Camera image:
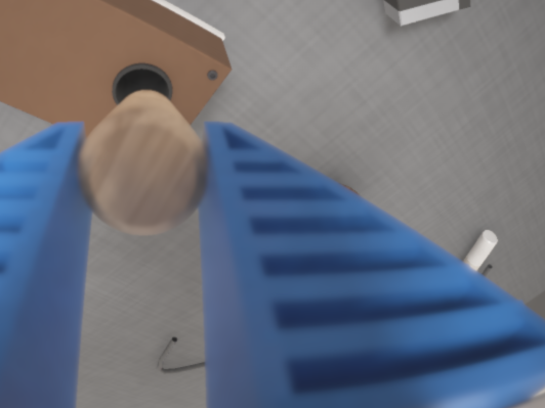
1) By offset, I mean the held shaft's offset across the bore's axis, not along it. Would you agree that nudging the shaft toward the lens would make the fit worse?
Yes

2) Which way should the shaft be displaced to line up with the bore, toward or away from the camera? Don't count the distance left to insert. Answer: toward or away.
away

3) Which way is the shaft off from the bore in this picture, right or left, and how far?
Right, 1.9 mm

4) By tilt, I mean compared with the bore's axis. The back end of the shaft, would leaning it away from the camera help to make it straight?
Yes
